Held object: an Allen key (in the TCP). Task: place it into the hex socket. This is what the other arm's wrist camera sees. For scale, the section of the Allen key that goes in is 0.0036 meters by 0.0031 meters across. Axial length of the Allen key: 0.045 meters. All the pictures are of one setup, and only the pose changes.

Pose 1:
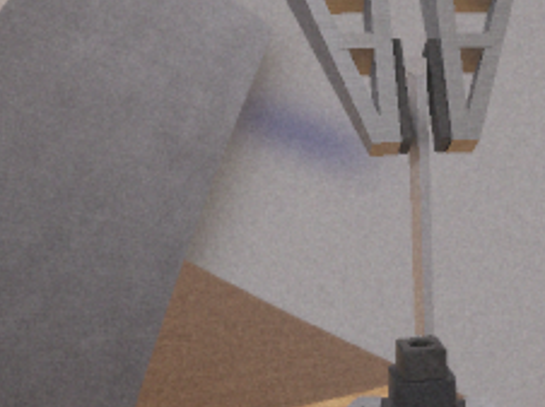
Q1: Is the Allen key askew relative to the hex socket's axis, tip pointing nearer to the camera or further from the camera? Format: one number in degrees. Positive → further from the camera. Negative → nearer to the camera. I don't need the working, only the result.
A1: 1

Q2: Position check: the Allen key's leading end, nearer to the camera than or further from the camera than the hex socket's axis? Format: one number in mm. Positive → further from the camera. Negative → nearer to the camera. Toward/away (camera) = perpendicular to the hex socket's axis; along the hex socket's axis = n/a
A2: -8.2

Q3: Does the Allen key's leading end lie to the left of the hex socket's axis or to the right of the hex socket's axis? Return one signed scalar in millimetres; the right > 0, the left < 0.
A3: 0.7

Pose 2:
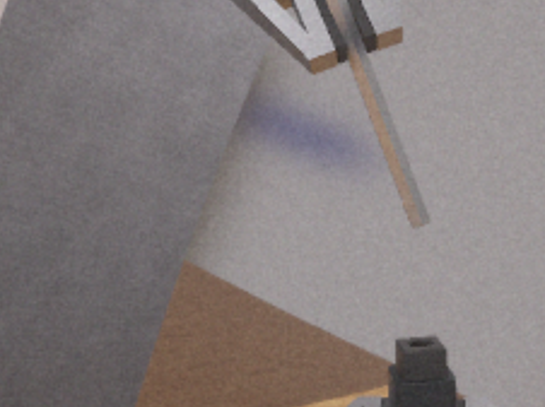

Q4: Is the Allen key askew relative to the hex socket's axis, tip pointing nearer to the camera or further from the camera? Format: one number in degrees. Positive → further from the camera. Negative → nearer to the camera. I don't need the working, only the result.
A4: 4

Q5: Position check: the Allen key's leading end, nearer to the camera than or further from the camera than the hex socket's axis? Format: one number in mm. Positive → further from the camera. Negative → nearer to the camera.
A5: -3.6

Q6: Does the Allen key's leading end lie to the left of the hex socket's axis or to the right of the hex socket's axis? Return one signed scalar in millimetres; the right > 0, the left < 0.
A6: 0.6

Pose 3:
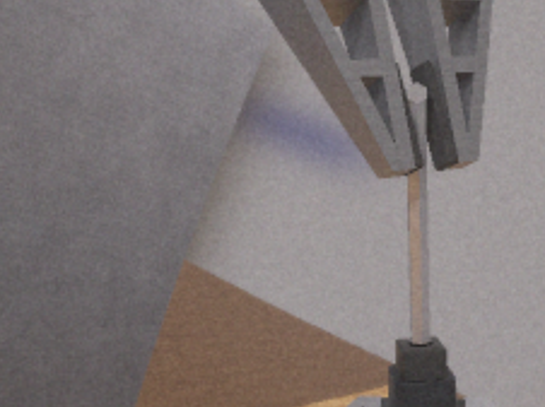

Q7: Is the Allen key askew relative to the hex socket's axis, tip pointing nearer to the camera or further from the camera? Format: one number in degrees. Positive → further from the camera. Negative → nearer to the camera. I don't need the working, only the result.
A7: 0

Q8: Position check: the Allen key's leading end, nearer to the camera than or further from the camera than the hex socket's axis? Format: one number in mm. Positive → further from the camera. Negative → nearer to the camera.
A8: 0.0

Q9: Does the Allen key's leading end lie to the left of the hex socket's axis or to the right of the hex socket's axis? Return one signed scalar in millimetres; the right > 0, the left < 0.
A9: 0.0

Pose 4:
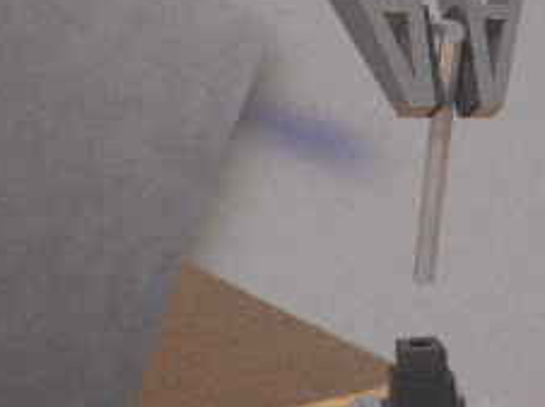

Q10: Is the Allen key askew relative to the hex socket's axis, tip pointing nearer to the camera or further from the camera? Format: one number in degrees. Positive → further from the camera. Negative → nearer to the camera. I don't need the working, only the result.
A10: 11

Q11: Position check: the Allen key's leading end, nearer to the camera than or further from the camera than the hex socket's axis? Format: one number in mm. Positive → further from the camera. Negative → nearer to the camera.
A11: 1.2

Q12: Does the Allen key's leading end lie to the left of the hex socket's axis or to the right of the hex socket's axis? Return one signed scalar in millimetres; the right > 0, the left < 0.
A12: 0.7

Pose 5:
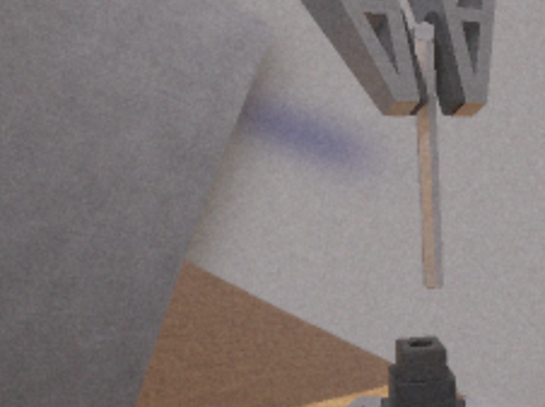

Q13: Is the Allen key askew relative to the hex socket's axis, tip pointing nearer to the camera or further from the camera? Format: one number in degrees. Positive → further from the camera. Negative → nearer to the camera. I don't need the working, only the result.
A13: 3

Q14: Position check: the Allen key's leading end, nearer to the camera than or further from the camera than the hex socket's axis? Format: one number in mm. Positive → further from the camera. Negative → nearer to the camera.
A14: -0.6

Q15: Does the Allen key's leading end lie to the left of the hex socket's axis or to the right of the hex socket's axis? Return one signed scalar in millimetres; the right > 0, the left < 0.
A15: 2.4

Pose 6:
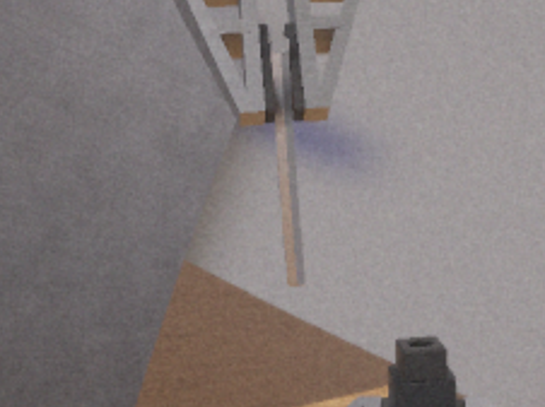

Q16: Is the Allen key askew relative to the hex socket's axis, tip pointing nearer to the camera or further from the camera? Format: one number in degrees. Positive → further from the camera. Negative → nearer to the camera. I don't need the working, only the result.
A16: -1

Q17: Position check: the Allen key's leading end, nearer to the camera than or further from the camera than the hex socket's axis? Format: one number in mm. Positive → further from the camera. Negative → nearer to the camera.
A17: 6.5

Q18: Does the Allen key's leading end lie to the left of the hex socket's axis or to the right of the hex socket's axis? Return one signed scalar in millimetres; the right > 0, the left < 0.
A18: -21.5

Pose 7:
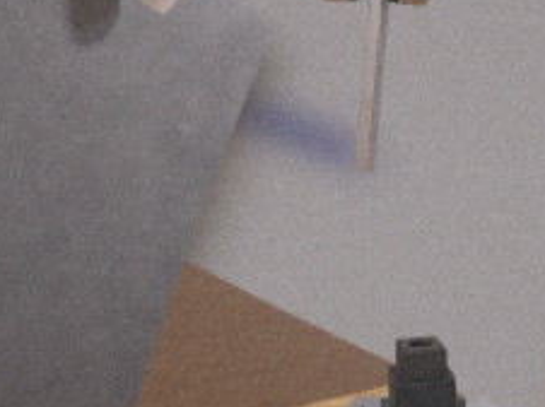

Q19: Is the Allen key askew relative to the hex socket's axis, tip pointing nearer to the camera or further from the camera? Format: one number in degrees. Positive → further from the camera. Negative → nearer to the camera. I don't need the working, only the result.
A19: 4

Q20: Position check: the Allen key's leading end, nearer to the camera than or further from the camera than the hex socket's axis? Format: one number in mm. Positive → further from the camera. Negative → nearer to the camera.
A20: 3.6

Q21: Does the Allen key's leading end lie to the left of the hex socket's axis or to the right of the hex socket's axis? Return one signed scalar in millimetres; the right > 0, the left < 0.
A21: -8.8

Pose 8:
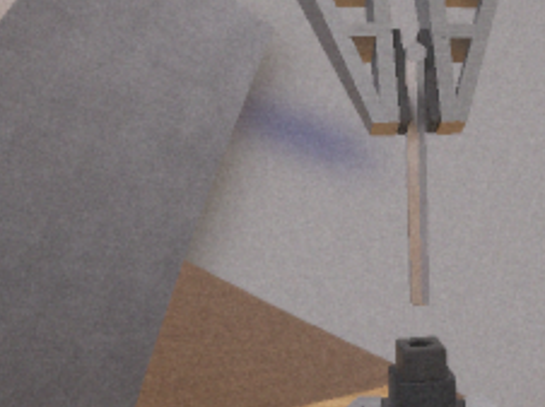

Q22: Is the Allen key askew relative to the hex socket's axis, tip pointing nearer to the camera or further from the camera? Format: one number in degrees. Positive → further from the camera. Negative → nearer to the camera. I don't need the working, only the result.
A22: 0

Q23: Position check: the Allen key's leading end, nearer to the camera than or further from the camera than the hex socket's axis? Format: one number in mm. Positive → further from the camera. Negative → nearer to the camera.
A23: 0.0

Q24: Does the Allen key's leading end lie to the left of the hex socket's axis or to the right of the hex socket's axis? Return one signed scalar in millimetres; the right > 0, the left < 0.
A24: 0.0
